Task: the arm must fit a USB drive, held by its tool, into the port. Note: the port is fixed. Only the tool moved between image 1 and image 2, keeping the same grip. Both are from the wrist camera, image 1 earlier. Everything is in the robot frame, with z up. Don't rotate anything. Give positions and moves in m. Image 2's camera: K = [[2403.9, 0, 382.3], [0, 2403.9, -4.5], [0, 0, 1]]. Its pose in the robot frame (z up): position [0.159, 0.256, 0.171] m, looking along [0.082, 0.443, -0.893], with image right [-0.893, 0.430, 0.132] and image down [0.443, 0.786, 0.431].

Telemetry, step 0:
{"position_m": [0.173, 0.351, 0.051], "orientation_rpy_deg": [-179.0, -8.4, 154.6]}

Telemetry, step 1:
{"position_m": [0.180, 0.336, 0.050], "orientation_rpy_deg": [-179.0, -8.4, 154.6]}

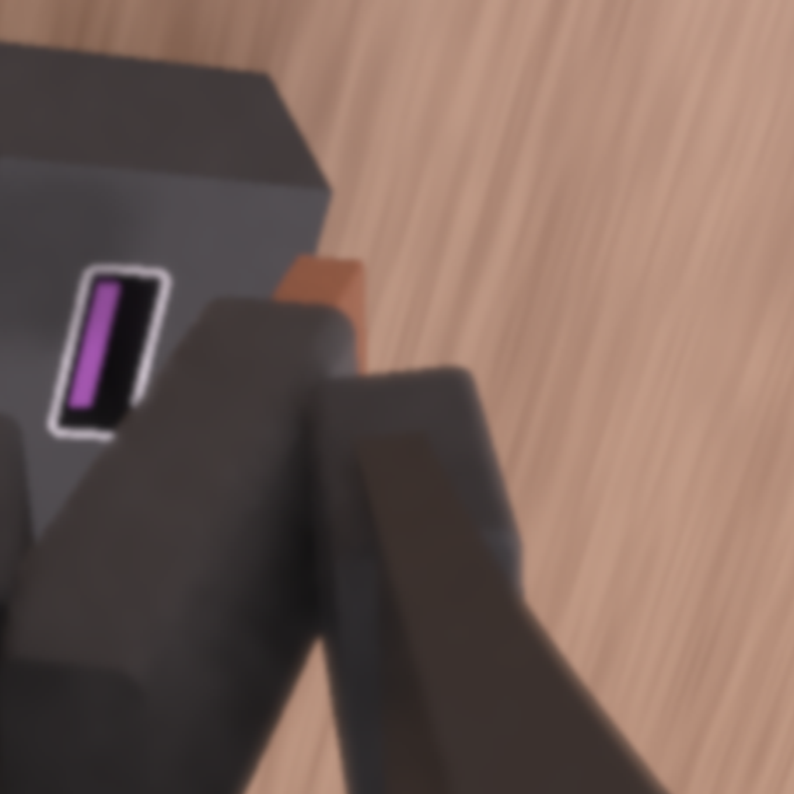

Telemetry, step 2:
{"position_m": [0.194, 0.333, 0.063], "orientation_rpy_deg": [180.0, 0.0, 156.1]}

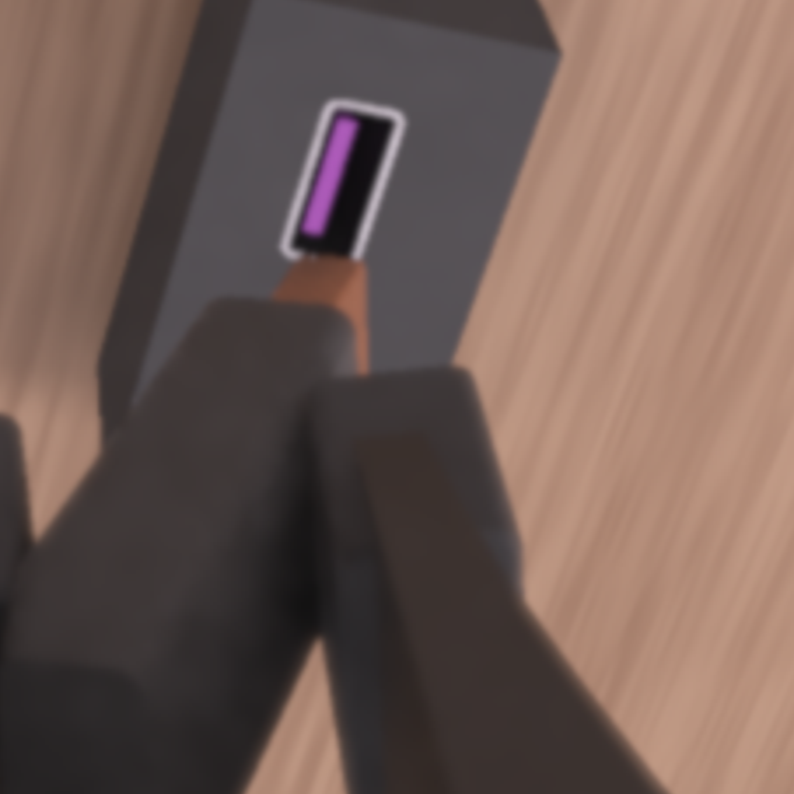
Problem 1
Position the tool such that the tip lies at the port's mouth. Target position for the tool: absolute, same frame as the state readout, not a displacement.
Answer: [0.192, 0.335, 0.041]
